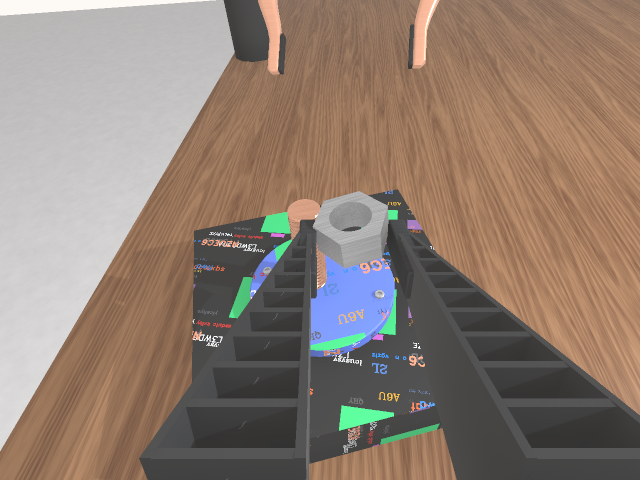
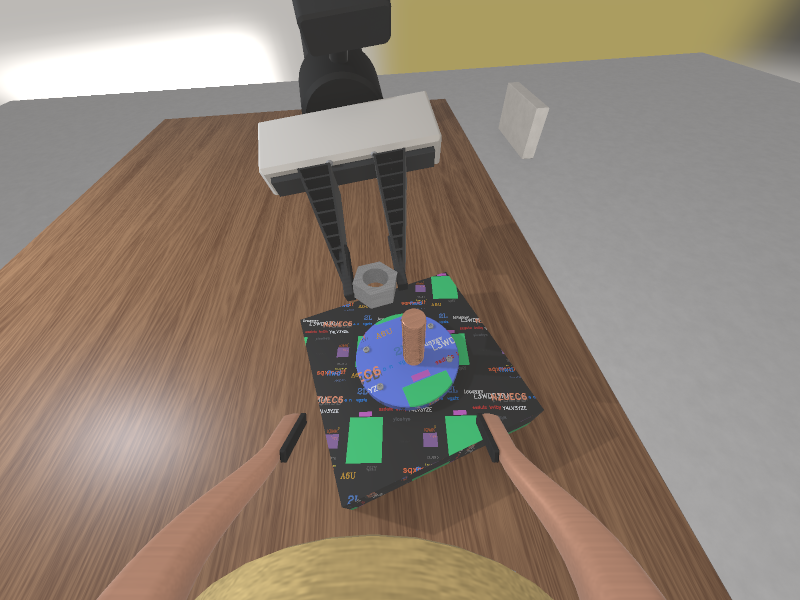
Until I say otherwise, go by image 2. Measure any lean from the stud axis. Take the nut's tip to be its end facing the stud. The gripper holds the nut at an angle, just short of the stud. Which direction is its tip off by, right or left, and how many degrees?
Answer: Left, 5 degrees

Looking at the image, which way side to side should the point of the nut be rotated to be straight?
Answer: Right

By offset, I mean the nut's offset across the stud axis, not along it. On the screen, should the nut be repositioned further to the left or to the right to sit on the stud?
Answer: It should be repositioned further to the right.

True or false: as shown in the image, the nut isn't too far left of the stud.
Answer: False

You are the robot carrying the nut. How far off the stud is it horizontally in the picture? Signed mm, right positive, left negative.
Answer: -23 mm

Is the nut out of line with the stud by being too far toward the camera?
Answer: No

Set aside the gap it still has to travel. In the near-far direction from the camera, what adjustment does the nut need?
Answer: Move it nearer the camera.

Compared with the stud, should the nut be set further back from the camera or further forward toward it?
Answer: Further forward
